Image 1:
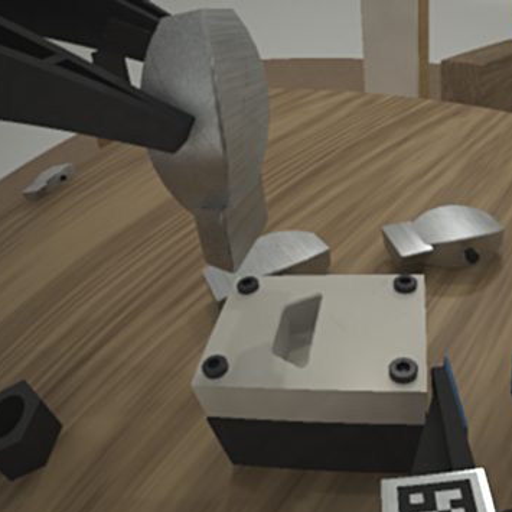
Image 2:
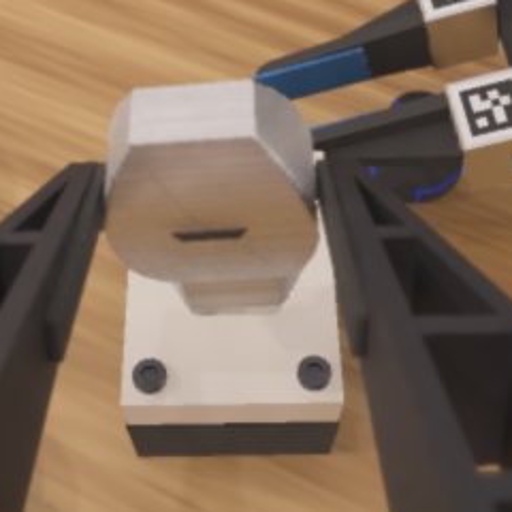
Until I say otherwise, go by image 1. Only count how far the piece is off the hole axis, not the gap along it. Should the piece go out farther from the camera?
No

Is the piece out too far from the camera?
Yes

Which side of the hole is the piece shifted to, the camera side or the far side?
The far side, 3.9 mm.

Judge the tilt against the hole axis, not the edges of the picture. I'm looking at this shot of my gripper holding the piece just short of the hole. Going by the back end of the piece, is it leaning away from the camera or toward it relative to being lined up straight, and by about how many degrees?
Away from the camera, 5°

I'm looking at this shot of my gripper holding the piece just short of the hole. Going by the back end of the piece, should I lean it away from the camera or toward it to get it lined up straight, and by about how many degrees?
Toward the camera, 5°

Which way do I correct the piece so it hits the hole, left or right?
right

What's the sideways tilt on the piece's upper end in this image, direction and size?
Right, 3°

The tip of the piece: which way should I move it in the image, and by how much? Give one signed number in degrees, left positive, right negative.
-3°
